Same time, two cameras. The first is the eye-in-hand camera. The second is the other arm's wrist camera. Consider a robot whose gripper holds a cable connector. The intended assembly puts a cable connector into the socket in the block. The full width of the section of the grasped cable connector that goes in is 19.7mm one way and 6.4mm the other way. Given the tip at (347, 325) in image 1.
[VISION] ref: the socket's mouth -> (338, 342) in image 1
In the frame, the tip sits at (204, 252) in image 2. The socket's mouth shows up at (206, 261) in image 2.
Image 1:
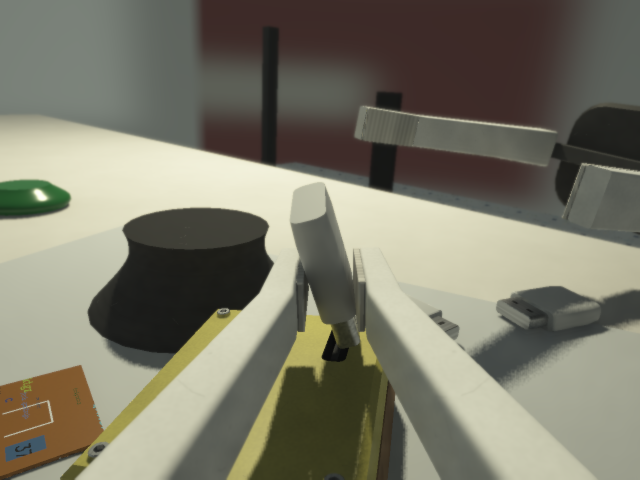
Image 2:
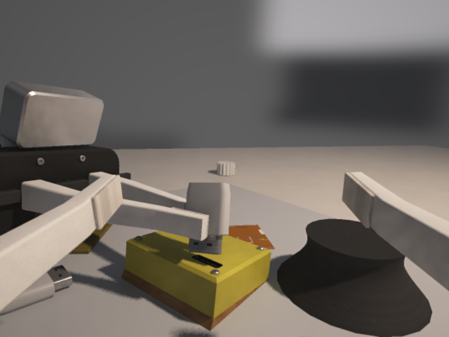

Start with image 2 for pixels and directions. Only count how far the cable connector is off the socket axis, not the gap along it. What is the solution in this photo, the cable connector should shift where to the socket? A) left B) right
B
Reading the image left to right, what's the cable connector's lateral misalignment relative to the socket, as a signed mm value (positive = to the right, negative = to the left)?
-1.6 mm
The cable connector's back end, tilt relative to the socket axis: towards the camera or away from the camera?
away
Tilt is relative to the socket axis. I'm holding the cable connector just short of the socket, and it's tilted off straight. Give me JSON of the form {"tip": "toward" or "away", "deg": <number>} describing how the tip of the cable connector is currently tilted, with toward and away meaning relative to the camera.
{"tip": "toward", "deg": 16}
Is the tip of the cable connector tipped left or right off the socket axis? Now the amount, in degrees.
right, 2 degrees
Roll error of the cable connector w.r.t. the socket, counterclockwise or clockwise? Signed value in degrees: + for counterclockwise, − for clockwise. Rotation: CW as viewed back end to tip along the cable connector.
11
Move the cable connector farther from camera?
Yes
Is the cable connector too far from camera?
No
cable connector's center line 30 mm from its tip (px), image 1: (319, 235)
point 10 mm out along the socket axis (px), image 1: (337, 311)
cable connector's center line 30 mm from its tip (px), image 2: (207, 200)
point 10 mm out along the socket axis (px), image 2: (208, 244)
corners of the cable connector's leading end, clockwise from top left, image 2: (187, 251), (192, 250), (222, 254), (217, 255)
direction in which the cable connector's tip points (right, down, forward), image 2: [-0.05, 0.99, -0.15]
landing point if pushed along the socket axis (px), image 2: (203, 262)
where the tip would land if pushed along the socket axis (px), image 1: (347, 343)
